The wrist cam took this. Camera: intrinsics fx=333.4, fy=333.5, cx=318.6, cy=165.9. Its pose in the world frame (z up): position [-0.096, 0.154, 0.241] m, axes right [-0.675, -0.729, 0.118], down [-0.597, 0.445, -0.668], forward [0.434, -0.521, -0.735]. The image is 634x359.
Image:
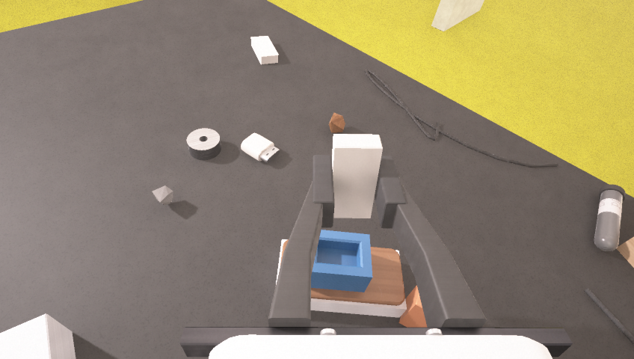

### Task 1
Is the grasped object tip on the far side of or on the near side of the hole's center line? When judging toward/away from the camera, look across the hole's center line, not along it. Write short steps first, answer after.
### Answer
Tip at (349, 211), hole at (339, 251)
Gap along the axis ≈ 32.1 mm
Pushed straight in, it lands at (340, 238)
Its miss has a component of 13.0 px to the far side
Scale that way ≈ 1.33 px/mm
Offset = 13.0 / 1.33 = 9.8 mm
=> Far side
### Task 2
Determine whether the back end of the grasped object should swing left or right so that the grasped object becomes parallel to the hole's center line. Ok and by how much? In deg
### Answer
8° right
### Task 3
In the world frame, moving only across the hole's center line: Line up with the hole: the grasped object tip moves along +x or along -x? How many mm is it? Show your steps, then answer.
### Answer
Move right ≈ 1.9 mm, along [-0.88, -0.48, 0.00]
Move to the far side ≈ -9.8 mm, along [0.48, -0.88, 0.00]
x: 1.9 × -0.88 + -9.8 × 0.48 = -6.4 mm
=> 6.4 mm -x
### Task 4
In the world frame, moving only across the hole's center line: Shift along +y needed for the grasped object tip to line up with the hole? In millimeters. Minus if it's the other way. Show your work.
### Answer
Move right ≈ 1.9 mm, along [-0.88, -0.48, 0.00]
Move to the far side ≈ -9.8 mm, along [0.48, -0.88, 0.00]
y: 1.9 × -0.48 + -9.8 × -0.88 = 7.7 mm
=> 7.7
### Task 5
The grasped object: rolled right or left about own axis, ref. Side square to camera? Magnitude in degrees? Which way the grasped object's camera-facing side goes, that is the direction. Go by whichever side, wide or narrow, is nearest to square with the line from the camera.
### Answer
9° right
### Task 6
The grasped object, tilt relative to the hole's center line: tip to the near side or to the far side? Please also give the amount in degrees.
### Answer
7° to the near side
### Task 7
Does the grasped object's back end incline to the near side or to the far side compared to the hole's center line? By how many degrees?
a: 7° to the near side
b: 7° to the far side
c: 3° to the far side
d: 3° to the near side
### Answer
b
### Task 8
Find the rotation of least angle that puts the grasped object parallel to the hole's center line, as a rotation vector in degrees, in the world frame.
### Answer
[-2, -10, 0]
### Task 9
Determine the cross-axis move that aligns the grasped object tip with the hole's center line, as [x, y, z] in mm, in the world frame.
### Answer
[-6.4, 7.7, 0.0]
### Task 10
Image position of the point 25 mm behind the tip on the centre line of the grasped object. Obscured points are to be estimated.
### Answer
(352, 179)
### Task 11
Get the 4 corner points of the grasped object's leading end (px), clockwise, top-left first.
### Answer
(330, 204), (366, 204), (369, 218), (330, 217)
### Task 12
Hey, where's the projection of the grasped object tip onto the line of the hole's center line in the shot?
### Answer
(348, 225)
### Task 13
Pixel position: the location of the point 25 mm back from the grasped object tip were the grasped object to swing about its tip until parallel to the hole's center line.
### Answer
(357, 185)
